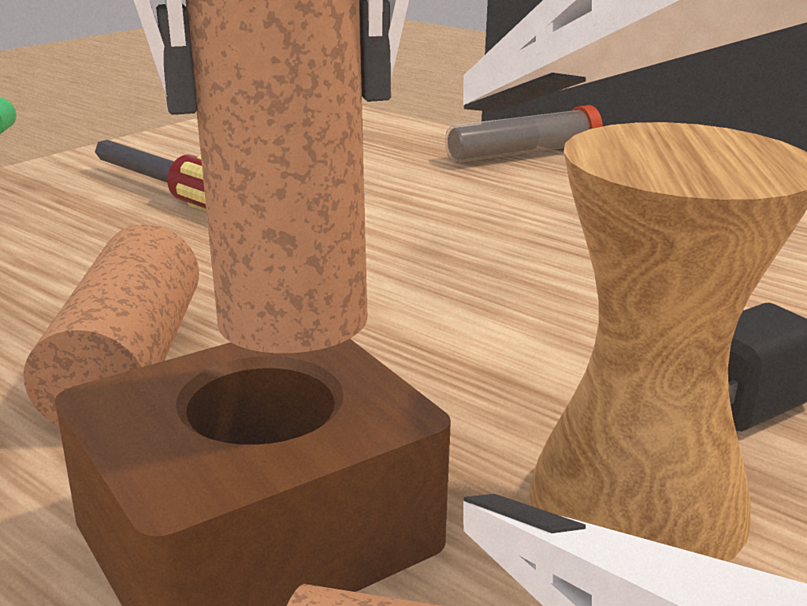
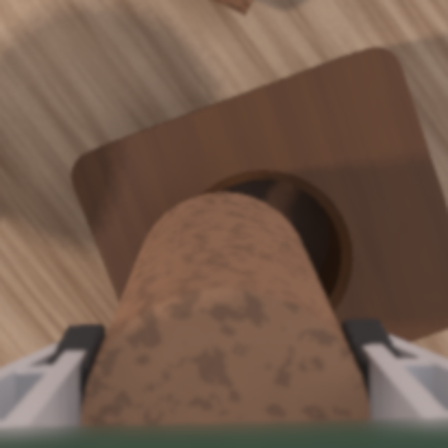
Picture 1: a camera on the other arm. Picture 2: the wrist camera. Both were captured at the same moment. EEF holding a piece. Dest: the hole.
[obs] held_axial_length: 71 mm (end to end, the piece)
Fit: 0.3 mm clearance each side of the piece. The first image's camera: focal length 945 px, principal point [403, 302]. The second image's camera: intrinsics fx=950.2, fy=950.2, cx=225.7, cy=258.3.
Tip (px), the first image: [293, 318]
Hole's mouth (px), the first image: [260, 397]
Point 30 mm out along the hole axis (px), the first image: [252, 270]
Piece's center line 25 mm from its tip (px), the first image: [286, 204]
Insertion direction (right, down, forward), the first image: [-0.01, 0.90, 0.44]
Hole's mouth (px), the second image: [262, 259]
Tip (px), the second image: [222, 278]
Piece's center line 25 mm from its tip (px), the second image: [223, 315]
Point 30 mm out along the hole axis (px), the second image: [268, 291]
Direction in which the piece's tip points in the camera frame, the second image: [-0.01, -0.21, 0.98]
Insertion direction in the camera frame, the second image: [0.01, -0.18, 0.98]
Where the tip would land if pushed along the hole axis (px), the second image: [223, 260]
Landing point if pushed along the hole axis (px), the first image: [296, 392]

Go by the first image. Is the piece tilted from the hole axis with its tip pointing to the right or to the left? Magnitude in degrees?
1° right

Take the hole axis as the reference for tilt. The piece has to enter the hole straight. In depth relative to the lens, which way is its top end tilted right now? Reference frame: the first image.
Away from the lens

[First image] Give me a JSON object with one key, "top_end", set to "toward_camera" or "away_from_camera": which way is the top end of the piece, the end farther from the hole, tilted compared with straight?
{"top_end": "away_from_camera"}

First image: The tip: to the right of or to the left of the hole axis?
Right

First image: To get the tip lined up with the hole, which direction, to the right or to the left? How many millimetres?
8 mm left

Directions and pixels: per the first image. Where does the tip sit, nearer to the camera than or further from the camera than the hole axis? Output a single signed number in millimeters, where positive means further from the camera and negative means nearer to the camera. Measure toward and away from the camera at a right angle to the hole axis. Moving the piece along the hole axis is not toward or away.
1

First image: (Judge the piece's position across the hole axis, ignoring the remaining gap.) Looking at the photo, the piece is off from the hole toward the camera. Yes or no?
No

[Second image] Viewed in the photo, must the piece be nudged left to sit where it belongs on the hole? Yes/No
No

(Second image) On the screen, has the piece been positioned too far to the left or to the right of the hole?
It has been positioned too far to the left.
